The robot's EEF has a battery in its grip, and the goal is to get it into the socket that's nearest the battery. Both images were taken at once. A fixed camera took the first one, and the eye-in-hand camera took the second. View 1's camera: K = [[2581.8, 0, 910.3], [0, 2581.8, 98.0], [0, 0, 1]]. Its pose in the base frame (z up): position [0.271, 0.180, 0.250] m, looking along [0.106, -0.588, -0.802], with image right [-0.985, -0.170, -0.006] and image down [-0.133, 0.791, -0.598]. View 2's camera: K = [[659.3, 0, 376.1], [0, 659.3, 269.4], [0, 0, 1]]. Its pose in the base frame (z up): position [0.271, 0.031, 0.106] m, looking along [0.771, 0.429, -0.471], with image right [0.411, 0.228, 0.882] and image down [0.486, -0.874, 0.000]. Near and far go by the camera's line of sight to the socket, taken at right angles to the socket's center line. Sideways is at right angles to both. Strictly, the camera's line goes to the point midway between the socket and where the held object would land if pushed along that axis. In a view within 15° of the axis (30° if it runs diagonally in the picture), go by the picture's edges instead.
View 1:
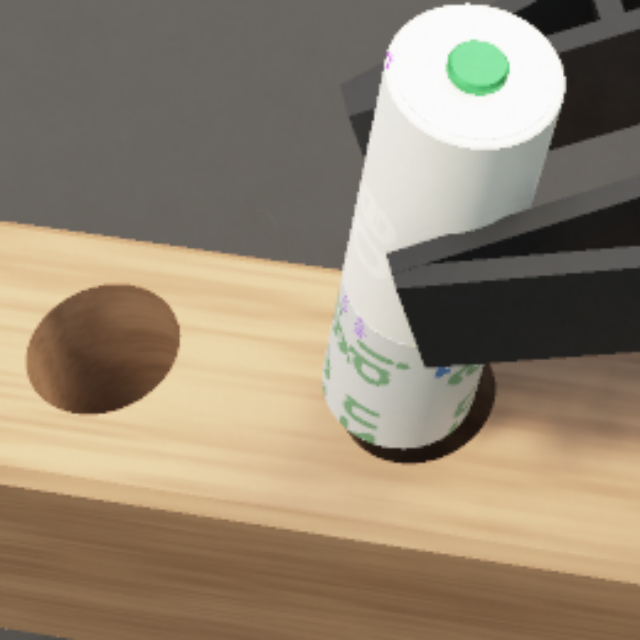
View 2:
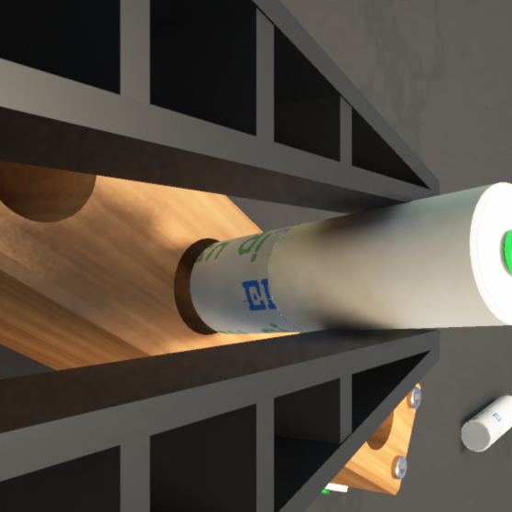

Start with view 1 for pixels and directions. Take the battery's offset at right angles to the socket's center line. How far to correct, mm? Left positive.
-1.4 mm

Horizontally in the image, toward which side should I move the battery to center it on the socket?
The right.
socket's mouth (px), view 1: (418, 395)
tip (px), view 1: (398, 383)
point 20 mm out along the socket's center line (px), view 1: (382, 282)
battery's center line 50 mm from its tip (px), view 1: (476, 72)
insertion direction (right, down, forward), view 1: [0.01, 0.60, 0.80]
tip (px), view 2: (230, 287)
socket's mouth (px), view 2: (209, 286)
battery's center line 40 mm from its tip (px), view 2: (437, 262)
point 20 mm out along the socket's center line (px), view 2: (320, 288)
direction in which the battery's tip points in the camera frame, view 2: [-0.72, 0.09, 0.69]
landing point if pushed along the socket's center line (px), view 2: (216, 287)
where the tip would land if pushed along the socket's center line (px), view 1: (403, 398)
